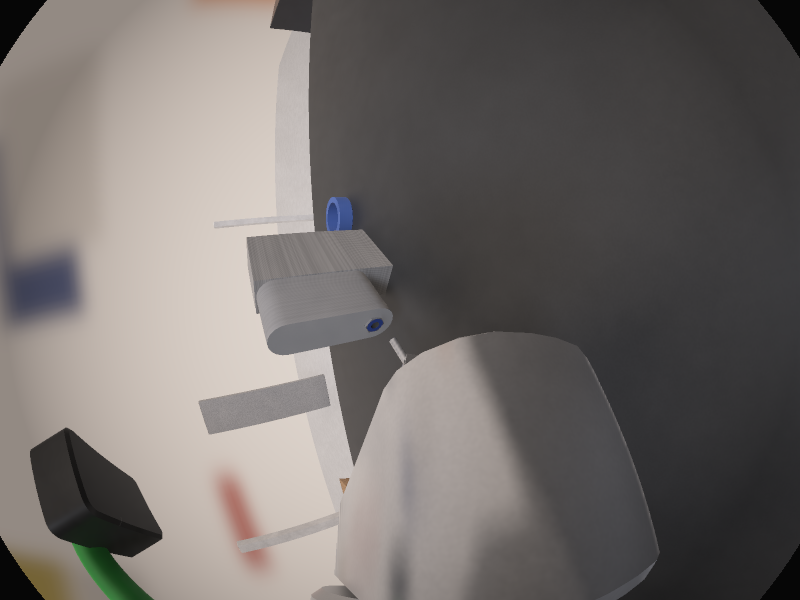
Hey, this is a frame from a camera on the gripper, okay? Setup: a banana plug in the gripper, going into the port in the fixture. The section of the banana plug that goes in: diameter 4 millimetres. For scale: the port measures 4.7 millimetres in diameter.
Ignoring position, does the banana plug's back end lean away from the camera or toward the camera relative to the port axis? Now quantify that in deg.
2° away
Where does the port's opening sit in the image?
(375, 325)
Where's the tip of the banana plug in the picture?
(392, 339)
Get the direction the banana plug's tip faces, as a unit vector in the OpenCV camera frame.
[-0.48, -0.67, 0.58]
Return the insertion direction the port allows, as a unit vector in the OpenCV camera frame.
[-0.49, -0.63, 0.60]
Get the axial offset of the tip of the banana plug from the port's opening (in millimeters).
12.6
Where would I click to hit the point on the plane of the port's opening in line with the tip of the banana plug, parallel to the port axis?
(381, 322)
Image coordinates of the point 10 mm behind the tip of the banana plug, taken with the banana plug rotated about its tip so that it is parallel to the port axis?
(402, 353)
